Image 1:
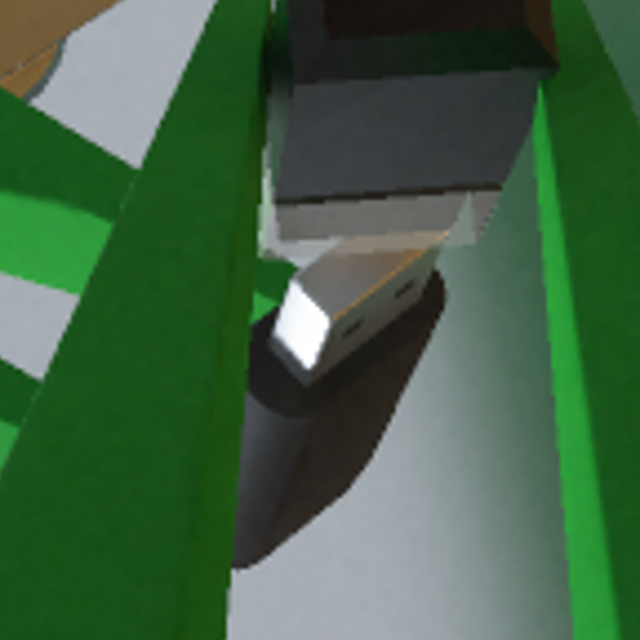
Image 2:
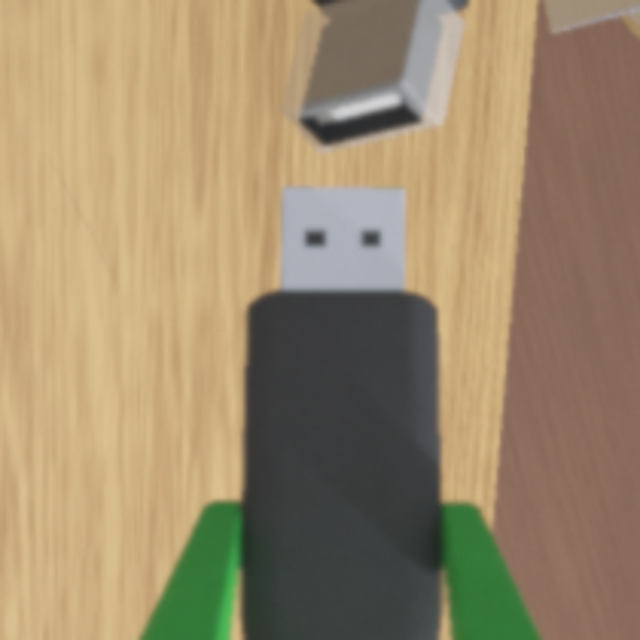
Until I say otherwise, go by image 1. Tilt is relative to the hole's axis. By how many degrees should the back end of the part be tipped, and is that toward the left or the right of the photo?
2°, toward the right.

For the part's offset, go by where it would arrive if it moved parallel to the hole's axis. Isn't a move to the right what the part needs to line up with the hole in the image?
No

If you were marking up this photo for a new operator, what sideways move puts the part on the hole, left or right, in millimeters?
Left, 1.7 mm

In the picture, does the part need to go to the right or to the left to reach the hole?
It needs to go to the left.

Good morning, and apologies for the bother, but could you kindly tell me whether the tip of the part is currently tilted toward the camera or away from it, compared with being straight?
Away

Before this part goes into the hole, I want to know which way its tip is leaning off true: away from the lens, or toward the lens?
Away from the lens

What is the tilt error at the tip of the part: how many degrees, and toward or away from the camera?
12° away from the camera

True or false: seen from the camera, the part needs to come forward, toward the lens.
False
